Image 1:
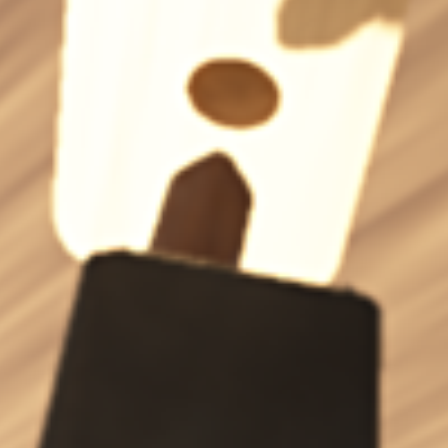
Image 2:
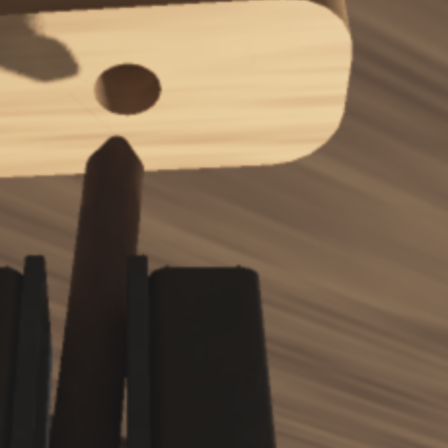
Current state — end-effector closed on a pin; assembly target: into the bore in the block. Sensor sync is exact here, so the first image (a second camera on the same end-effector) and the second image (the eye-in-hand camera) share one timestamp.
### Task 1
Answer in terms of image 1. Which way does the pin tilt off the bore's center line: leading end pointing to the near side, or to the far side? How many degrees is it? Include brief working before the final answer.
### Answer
If it were straight, the pin would be seen about 44° from end-on
It's seen about 40° from end-on
Its back end leans 44 - 40 = 4° to the near side, so its leading end points to the far side
=> far side, 4°
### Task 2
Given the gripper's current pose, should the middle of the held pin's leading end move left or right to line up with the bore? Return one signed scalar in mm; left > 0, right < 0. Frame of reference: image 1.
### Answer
+0.2
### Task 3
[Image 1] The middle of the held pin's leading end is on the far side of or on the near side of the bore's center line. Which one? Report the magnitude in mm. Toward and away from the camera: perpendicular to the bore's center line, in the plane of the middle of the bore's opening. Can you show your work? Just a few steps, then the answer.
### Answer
Image 1: leading end at [219, 161], bore at [233, 94]
Image 2: leading end at [117, 143], bore at [127, 90]
Let g be the gap along the axis, d the offset away from image 1's camera, and s the offset to the right in image 1
s ≈ 0.2 mm
In image 1 it looks 3.9 mm out along the axis: 0.66 g + 0.75 d = 3.9
In image 2 it looks -0.9 mm across the axis (right is positive): 1.0 d = -0.9
Solving: g = 6.9 mm, d = -0.9 mm
=> near side, 0.9 mm
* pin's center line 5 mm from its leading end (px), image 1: [204, 219]
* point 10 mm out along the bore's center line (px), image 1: [204, 210]
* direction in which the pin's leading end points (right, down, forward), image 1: [0.05, -0.58, 0.81]
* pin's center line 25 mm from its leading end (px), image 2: [91, 387]
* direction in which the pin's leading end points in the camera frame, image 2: [0.10, -0.83, 0.54]
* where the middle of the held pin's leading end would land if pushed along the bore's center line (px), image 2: [117, 88]
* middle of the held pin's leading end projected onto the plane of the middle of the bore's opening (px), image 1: [238, 84]
